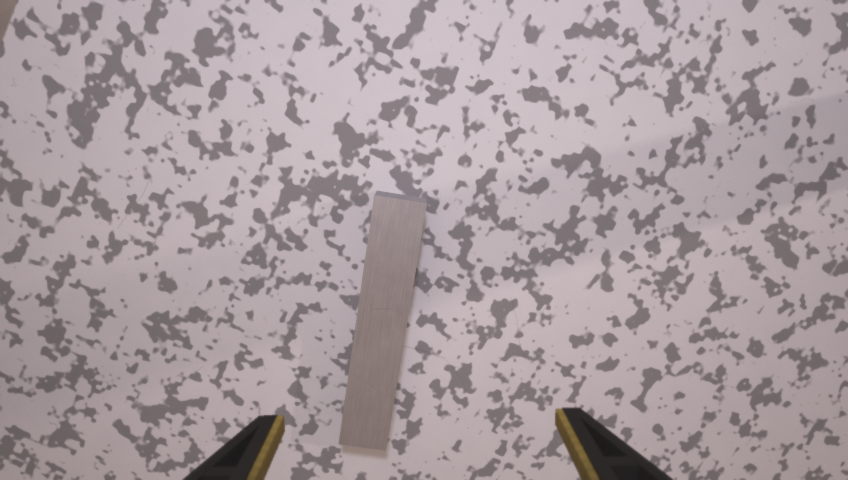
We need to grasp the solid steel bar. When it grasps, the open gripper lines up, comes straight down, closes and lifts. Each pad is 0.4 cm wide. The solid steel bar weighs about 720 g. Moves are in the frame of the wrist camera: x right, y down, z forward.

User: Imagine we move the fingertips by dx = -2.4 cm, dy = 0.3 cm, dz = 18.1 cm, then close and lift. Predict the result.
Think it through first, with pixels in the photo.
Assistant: Open fingertips: (326, 320) and (437, 318)
Their height above the table: 0.8 cm
Way in: clear.
The fingers overlap it by 1.4 cm from their tips.
Width at the pads: 2.9 cm
Once gripped, the pads press on it about 10° from head-on.
Weight: about 720 g
Center of mass: (381, 323), 0.2 cm horizontally from the middle of where it's gripped
The pads can hold that.
Answer: It's held firmly, and lifts cleanly.
